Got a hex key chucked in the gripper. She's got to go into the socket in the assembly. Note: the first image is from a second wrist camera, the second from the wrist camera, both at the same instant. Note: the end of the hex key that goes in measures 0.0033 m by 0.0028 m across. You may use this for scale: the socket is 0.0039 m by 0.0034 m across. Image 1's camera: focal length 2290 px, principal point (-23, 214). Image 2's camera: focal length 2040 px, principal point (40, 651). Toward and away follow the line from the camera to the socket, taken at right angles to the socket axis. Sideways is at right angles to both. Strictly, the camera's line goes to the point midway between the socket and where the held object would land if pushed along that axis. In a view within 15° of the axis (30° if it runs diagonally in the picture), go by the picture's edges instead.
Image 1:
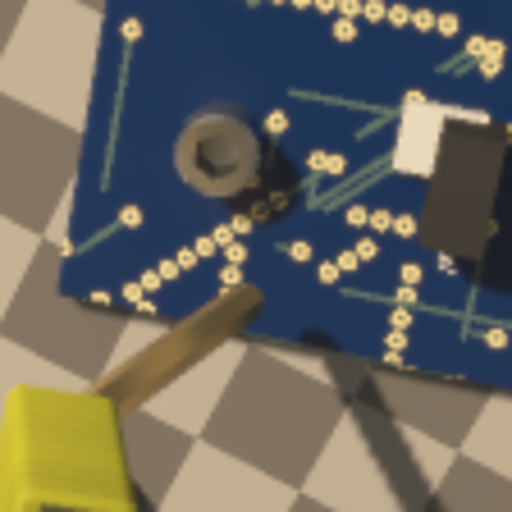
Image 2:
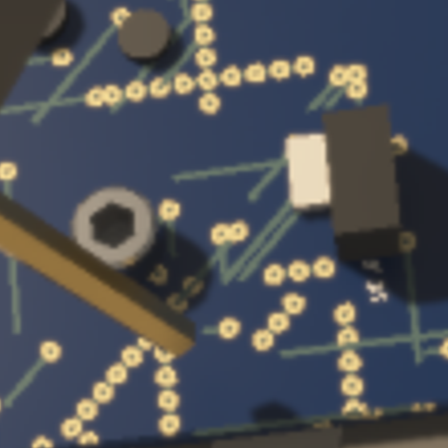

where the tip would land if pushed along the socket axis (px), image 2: (182, 347)
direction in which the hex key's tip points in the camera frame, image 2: [0.44, 0.11, 0.89]
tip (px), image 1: (247, 300)
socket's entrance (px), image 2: (112, 225)
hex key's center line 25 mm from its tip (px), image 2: (29, 240)
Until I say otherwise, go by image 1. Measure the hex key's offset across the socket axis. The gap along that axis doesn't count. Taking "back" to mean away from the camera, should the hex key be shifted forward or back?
forward
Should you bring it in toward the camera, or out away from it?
In toward the camera
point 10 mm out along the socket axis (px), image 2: (90, 176)
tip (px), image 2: (178, 337)
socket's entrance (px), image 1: (216, 157)
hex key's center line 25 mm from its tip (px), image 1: (122, 391)
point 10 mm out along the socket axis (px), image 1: (201, 189)
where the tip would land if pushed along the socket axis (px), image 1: (250, 291)
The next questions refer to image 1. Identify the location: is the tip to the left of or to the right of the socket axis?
right
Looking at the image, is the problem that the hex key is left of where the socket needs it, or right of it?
It's right of it.
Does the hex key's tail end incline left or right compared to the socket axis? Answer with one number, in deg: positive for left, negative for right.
14.5
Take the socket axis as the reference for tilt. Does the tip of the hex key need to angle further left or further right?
Further left
